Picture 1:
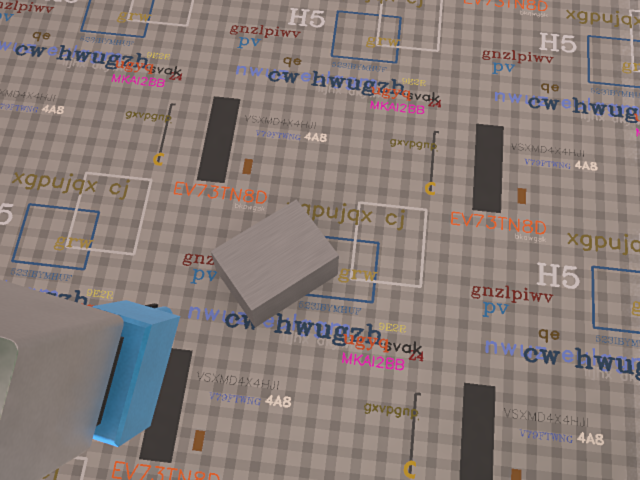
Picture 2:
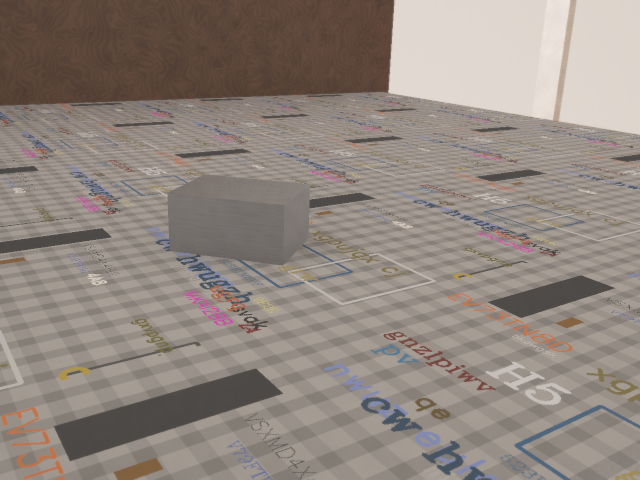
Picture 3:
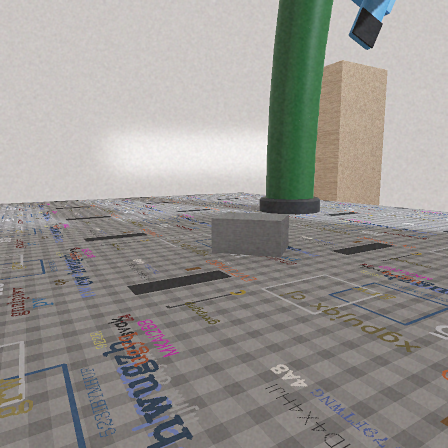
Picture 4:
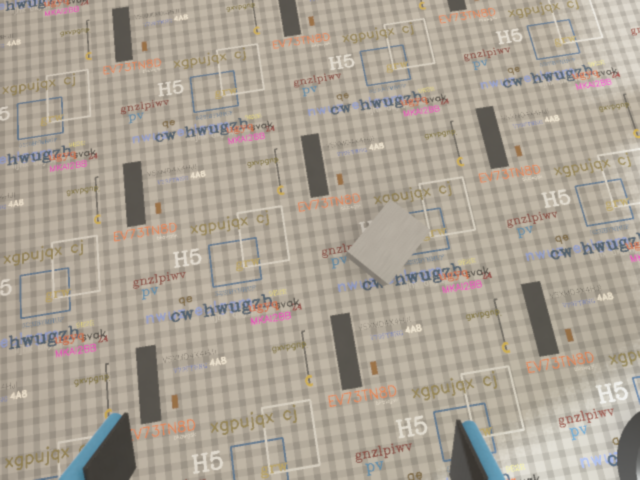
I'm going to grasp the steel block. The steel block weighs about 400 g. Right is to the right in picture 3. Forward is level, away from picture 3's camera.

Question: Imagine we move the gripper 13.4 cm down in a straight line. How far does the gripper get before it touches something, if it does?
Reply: All the way
